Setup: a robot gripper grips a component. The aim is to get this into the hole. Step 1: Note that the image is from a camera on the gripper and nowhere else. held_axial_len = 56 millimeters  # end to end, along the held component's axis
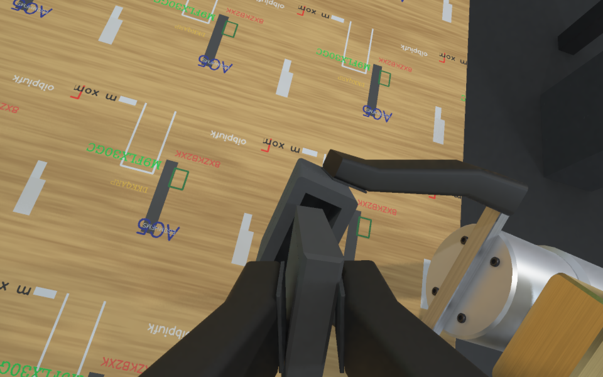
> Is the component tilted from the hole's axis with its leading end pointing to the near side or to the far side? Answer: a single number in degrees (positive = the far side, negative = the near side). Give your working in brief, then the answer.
If it were straight, the component would be seen about 21° from end-on
It's seen about 18° from end-on
Its rear end leans 21 - 18 = 3° to the near side, so its leading end points to the far side
Answer: 3
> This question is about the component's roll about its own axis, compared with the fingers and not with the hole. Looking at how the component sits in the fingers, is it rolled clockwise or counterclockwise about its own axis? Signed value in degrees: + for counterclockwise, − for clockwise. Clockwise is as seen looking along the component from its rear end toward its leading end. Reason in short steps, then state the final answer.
Across its leading end, its midline runs from [291, 248] to [312, 251]
Square in the fingers, that would run from [291, 250] to [312, 249]
So it's rolled about 10° clockwise
Answer: -10
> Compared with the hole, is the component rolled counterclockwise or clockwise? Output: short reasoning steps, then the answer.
Across its leading end, its midline runs from [291, 248] to [312, 251]
Matched to the hole, that would run from [292, 245] to [311, 253]
So it's rolled about 15° counterclockwise
Answer: counterclockwise
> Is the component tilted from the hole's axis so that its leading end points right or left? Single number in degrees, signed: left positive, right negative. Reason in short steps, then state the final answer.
Leading end at [302, 249]
50 mm back along its center line: [310, 312]
If it were straight, that would be at [303, 324]
The difference has a component of 7.5 px right
At about 4.05 px/mm, that's 7.5 / 4.05 = 1.9 mm
Its rear end leans asin(1.9 / 50) = 2° that way, so its leading end points left
Answer: 2
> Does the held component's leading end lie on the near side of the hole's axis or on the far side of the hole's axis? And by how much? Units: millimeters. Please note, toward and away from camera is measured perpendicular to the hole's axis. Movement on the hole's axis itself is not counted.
far side, 0.4 mm
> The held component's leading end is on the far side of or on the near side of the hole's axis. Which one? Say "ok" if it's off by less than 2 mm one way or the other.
ok
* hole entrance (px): [302, 245]
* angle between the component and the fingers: 7°
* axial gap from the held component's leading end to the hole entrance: 3.8 mm
